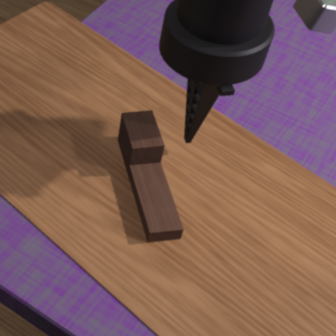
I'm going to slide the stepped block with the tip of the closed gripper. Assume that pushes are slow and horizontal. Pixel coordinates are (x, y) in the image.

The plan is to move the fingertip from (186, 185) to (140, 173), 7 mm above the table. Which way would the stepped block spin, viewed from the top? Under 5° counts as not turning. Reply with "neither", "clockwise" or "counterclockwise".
clockwise
